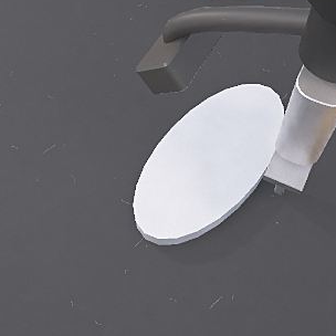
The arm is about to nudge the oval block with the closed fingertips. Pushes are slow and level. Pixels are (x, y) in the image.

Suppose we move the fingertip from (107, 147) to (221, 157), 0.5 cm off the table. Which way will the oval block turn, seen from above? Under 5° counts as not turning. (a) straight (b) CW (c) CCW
a
